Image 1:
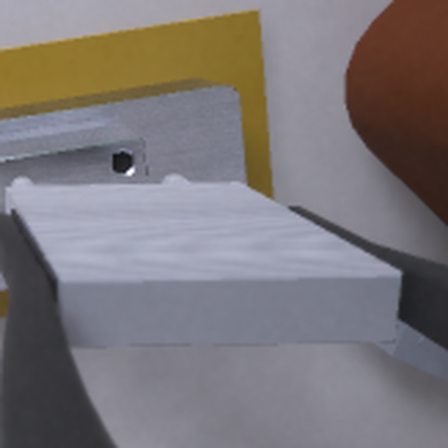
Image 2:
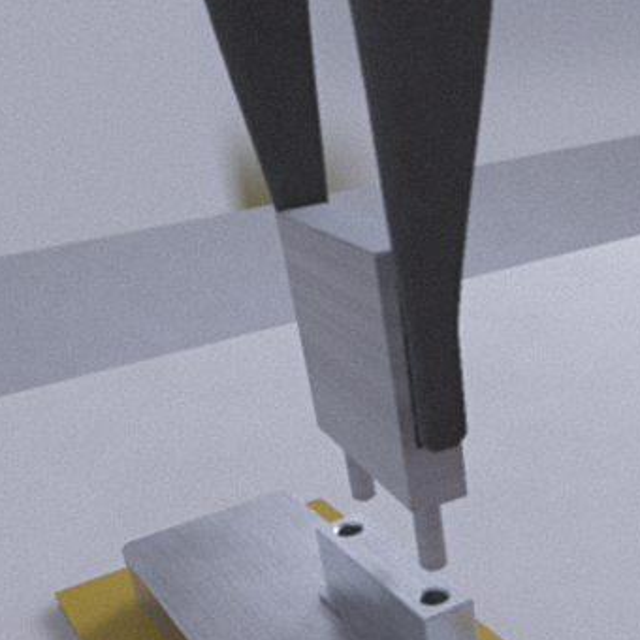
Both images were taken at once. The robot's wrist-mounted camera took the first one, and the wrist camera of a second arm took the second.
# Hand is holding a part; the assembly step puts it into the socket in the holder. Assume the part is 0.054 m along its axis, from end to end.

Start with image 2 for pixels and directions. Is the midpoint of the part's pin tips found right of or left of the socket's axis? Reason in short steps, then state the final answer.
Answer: Leading end at (396, 529), socket at (388, 560)
Gap along the axis ≈ 10.3 mm
Pushed straight in, it lands at (402, 575)
Its miss has a component of 11.9 px right
Scale that way ≈ 5.08 px/mm
Offset = 11.9 / 5.08 = 2.3 mm
Answer: right

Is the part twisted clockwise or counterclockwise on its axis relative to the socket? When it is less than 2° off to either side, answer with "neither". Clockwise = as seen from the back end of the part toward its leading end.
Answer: clockwise

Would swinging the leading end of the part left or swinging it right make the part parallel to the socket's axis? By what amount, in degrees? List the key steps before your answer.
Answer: Leading end at (396, 529)
50 mm back along its center line: (353, 253)
If it were straight, that would be at (361, 254)
The difference has a component of 7.7 px left
At about 6.34 px/mm, that's 7.7 / 6.34 = 1.2 mm
Its back end leans asin(1.2 / 50) = 1° that way, so its leading end points right
Answer: left, 1°

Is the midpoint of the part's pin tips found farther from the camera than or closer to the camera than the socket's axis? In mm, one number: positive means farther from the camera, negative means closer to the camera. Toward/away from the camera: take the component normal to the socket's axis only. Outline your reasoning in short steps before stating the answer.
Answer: Image 2: leading end at (396, 529), socket at (388, 560)
Image 1: leading end at (97, 185), socket at (54, 174)
Let g be the gap along the axis, d the offset away from image 2's camera, and s the offset to the right in image 2
s ≈ 2.3 mm
In image 2 it looks 5.6 mm out along the axis: 0.85 g + 0.52 d = 5.6
In image 1 it looks 8.1 mm out along the axis: 0.39 g - 0.83 d - 0.4 s = 8.1
Solving: g = 10.3 mm, d = -6.0 mm
Answer: -6.0
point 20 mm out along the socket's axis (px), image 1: (83, 201)
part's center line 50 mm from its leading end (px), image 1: (213, 296)
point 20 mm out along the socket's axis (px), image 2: (376, 470)
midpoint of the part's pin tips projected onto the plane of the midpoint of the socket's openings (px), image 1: (81, 172)

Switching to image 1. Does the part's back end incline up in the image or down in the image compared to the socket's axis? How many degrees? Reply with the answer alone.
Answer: down, 1°
